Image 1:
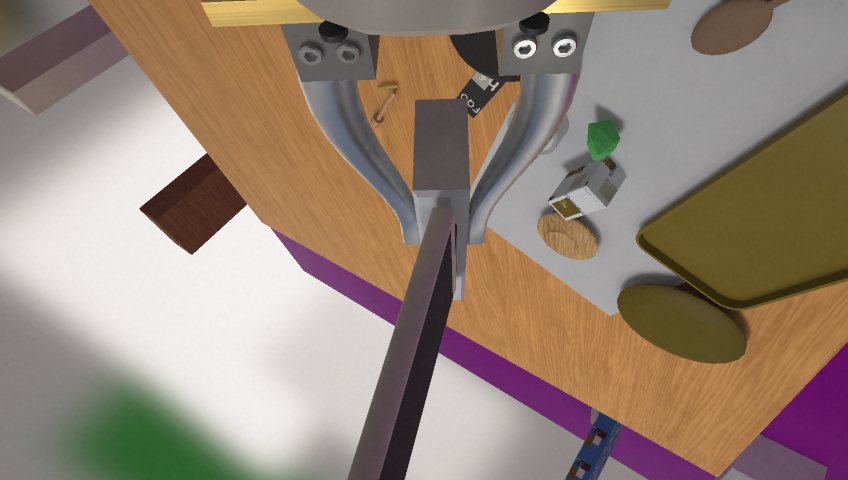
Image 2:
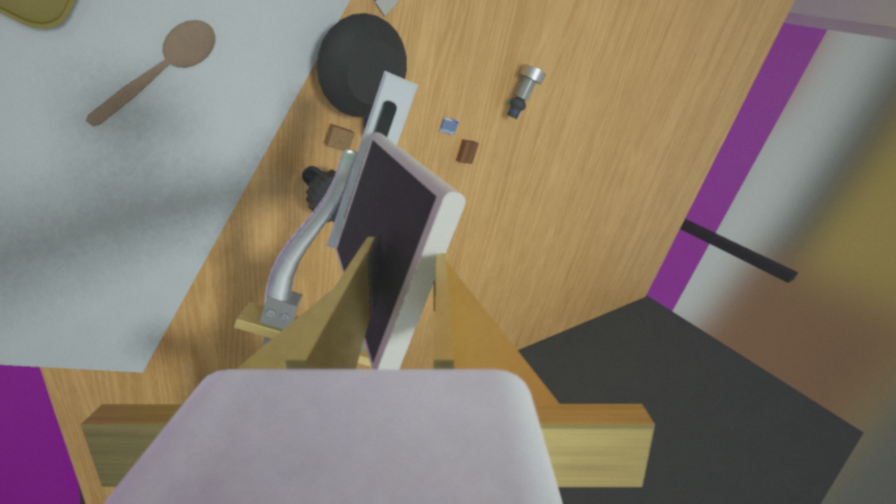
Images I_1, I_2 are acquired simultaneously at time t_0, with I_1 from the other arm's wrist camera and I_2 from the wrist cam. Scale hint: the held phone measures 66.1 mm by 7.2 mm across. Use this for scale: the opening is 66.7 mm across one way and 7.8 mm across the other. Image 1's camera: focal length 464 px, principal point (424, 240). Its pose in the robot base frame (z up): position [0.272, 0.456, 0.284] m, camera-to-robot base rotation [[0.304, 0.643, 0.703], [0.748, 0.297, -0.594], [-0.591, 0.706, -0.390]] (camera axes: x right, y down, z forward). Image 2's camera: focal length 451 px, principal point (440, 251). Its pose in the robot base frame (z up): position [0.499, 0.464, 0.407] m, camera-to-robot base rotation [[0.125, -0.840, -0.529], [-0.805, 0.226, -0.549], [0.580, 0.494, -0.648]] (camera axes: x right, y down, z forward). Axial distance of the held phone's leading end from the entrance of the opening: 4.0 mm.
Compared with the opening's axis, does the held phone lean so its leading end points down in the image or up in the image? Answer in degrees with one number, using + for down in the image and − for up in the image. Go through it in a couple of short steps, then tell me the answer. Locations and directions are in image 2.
Leading end at (359, 195)
50 mm back along its center line: (378, 228)
If it were straight, that would be at (348, 218)
The difference has a component of 11.1 px down in the image
At about 2.35 px/mm, that's 11.1 / 2.35 = 4.7 mm
Its rear end leans asin(4.7 / 50) = 5° that way, so its leading end points up in the image
=> -5
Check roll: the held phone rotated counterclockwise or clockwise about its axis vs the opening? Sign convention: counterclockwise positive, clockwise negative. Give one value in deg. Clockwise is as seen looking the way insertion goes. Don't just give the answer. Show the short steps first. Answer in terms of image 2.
Across its leading end, its midline runs from (340, 252) to (379, 134)
Matched to the opening, that would run from (339, 251) to (380, 134)
So it's rolled about 1° counterclockwise
=> 1
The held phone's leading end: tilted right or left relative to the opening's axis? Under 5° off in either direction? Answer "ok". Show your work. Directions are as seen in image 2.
Leading end at (359, 195)
50 mm back along its center line: (378, 228)
If it were straight, that would be at (348, 218)
The difference has a component of 29.1 px right
At about 2.44 px/mm, that's 29.1 / 2.44 = 11.9 mm
Its rear end leans asin(11.9 / 50) = 14° that way, so its leading end points left
=> left
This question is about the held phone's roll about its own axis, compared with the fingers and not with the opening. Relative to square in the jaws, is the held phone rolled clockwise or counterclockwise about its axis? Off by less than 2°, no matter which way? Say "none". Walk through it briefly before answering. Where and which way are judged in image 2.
Across its leading end, its midline runs from (340, 252) to (379, 134)
Square in the fingers, that would run from (363, 253) to (354, 130)
So it's rolled about 22° clockwise
=> clockwise
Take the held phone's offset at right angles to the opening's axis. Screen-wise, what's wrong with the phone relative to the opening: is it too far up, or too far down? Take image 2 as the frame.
It's too far down on the screen.
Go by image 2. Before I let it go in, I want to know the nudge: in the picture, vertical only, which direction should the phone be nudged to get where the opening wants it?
Up
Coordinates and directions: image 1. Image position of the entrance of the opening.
(446, 262)
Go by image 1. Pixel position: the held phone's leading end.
(445, 254)
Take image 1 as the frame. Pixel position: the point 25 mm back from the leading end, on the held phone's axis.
(427, 319)
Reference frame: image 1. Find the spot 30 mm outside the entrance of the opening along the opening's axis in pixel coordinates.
(447, 337)
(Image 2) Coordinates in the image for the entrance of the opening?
(369, 164)
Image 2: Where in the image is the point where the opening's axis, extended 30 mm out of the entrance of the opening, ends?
(365, 173)
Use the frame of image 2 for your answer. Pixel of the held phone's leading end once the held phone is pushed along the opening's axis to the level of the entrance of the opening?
(359, 193)
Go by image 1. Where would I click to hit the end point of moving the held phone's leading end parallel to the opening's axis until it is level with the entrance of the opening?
(445, 244)
